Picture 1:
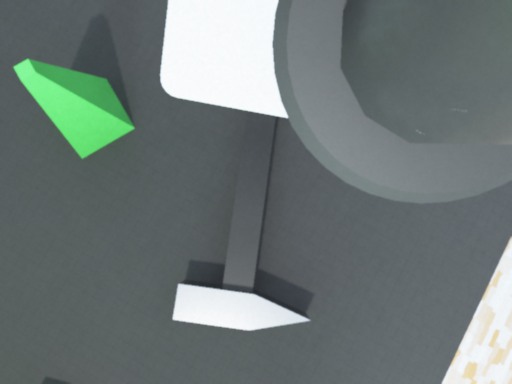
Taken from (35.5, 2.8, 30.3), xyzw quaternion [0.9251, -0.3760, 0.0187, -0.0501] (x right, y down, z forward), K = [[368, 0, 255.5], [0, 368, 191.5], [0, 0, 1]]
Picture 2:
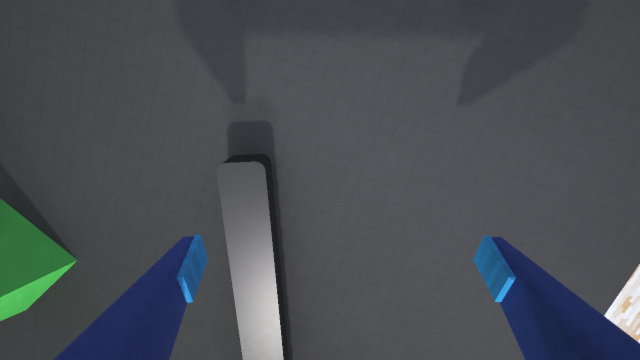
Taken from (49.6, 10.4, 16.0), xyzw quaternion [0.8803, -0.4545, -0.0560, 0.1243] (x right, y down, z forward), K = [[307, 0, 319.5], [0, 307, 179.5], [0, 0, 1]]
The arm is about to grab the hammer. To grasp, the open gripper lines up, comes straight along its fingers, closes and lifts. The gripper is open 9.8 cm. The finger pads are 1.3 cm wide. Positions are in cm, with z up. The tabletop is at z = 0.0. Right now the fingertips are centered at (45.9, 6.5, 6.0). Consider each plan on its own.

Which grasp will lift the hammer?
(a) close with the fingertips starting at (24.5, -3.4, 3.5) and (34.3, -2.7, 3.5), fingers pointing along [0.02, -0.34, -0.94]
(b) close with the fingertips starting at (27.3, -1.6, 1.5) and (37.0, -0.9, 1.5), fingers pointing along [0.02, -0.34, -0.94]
(b)

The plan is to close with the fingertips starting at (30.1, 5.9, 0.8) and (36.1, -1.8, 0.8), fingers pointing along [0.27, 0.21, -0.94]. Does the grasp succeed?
Yes
